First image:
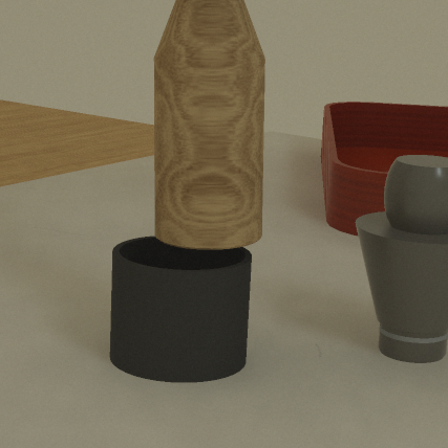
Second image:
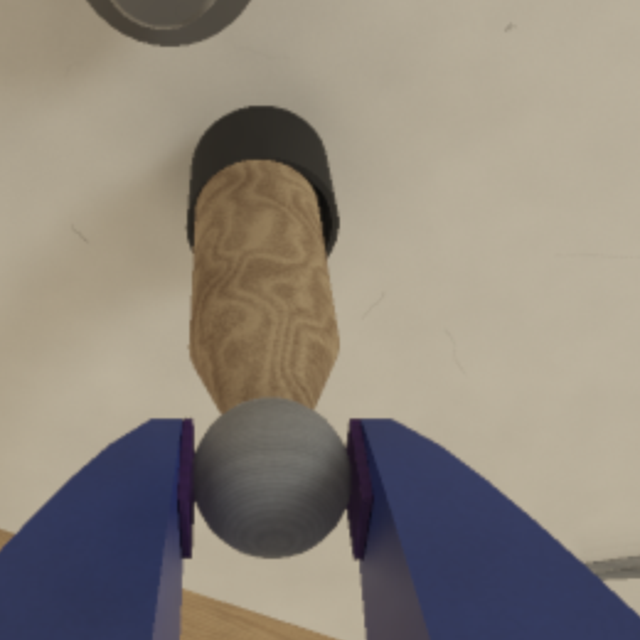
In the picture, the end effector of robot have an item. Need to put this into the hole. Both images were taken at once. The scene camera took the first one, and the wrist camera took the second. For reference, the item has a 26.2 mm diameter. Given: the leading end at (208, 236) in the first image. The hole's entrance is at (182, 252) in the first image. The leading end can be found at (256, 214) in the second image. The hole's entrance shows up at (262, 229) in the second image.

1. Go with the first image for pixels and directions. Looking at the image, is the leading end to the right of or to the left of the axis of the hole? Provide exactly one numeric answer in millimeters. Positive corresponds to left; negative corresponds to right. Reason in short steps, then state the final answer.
Leading end at (208, 236), hole at (182, 252)
Gap along the axis ≈ 4.1 mm
Pushed straight in, it lands at (207, 252)
Its miss has a component of 25.3 px right
Scale that way ≈ 4.09 px/mm
Offset = 25.3 / 4.09 = 6.2 mm
=> -6.2
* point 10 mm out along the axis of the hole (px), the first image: (184, 212)
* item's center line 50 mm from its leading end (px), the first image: (209, 30)
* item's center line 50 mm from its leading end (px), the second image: (265, 374)
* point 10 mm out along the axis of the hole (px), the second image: (263, 253)
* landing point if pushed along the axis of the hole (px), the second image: (256, 204)
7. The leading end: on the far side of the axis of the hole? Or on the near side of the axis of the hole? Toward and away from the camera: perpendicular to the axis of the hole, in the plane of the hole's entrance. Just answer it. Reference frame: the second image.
near side
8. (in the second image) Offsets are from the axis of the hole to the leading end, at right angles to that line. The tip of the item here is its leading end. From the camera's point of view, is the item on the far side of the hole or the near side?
The near side
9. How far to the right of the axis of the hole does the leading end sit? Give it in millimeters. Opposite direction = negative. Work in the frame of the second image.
-1.1
